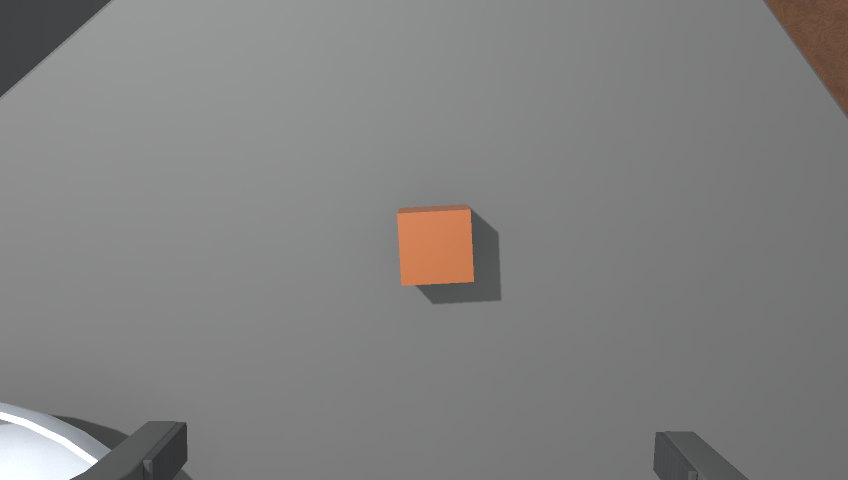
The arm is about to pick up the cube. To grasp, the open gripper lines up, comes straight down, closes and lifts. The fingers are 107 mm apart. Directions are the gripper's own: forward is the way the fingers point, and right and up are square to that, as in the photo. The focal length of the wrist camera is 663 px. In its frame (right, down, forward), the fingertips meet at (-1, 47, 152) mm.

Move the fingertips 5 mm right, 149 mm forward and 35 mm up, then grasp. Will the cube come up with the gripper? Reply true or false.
true
